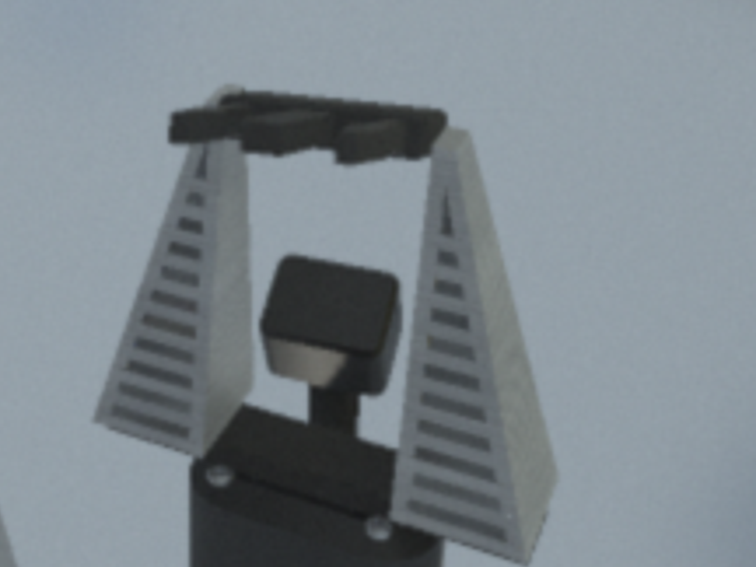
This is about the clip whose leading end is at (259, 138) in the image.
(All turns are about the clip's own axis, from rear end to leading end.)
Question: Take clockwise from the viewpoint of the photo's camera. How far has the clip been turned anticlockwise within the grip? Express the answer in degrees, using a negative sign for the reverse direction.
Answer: +5

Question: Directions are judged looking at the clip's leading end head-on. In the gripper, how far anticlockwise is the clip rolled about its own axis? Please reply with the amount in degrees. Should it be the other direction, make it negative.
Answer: +5

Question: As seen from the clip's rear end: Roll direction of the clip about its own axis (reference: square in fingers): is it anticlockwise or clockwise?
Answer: clockwise

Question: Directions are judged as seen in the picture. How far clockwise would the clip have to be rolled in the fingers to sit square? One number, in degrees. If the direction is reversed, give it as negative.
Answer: +5
